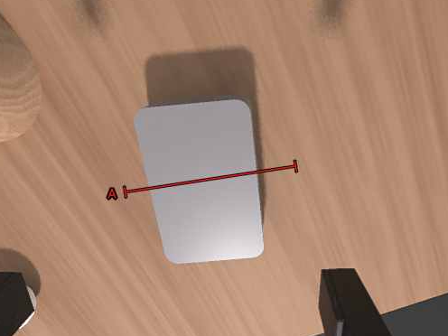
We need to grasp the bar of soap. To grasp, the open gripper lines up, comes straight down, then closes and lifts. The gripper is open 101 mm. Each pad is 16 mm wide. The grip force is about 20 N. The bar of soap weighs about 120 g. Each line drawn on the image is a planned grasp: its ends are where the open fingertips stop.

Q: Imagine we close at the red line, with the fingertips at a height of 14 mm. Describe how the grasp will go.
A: It's held firmly, and lifts cleanly.
